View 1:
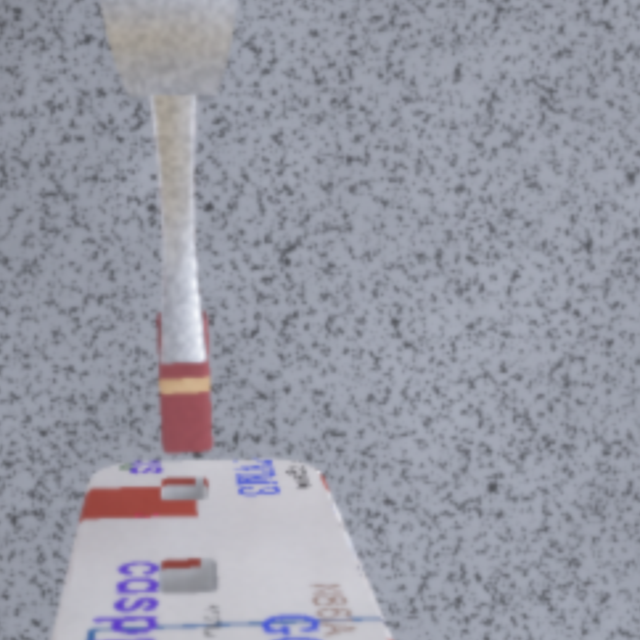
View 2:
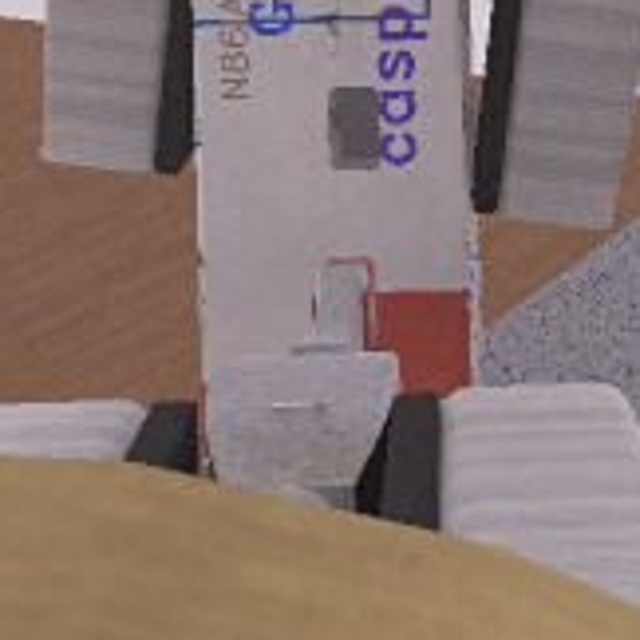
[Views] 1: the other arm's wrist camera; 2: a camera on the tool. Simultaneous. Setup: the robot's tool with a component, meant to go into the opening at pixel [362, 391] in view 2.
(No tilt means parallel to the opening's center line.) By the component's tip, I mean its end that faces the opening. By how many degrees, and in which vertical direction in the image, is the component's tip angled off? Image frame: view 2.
2° up
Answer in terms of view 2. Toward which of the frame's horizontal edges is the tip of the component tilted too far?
Toward the top edge
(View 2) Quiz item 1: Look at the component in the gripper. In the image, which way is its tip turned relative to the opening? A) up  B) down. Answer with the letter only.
A
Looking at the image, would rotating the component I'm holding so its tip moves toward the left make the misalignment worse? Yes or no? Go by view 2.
Yes
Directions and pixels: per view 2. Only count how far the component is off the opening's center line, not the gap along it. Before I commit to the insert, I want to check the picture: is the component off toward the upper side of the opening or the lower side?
It's off toward the upper side in the picture.
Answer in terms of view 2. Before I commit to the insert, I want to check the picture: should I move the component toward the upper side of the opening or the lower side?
Move it toward the lower side in the picture.
